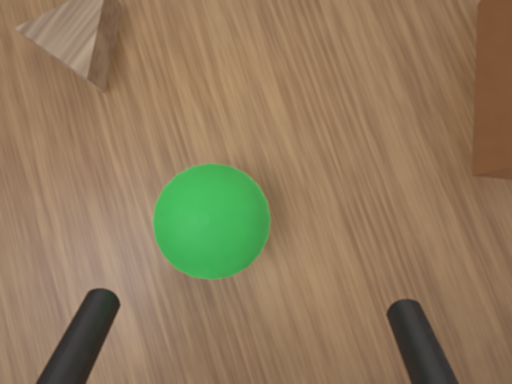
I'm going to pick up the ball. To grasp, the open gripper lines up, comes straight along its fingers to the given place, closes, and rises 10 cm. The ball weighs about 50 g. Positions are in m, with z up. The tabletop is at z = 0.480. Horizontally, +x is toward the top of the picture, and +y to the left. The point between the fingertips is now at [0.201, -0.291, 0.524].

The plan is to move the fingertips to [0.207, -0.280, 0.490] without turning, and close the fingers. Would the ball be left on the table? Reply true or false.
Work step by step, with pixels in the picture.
Open fingertips: [129, 270] and [338, 278]
Their height above the table: 0.010 m
Way in: clear.
The fingers overlap it by 0.007 m from their tips.
They only catch its edge, so the first finger pushes it aside.
Answer: true

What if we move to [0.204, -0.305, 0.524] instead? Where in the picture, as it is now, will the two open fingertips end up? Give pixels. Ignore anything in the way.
[155, 291] and [420, 301]

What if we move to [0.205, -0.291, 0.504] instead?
[139, 280] and [368, 288]
